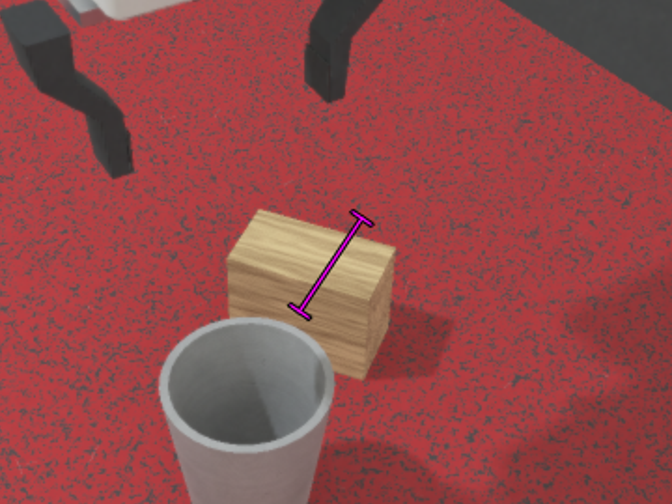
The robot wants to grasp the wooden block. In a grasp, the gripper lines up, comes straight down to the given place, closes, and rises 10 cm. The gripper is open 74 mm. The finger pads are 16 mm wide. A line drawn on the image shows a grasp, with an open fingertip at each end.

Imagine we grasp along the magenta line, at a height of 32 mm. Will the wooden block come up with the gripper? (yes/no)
no
